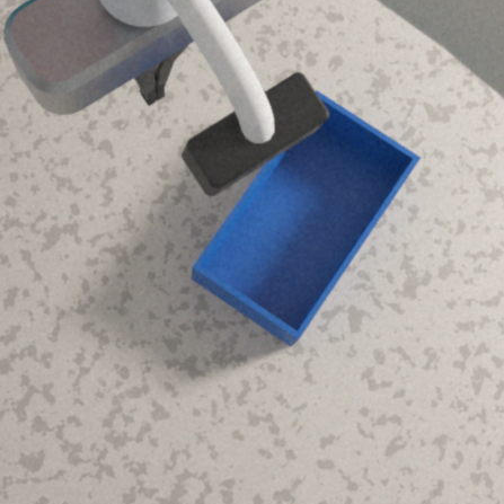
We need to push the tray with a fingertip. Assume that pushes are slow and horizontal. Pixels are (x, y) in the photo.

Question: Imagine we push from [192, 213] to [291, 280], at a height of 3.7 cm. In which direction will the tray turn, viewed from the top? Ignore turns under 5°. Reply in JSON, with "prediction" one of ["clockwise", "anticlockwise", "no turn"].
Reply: {"prediction": "anticlockwise"}

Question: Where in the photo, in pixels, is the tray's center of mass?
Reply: [302, 221]

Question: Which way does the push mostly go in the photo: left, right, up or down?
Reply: right
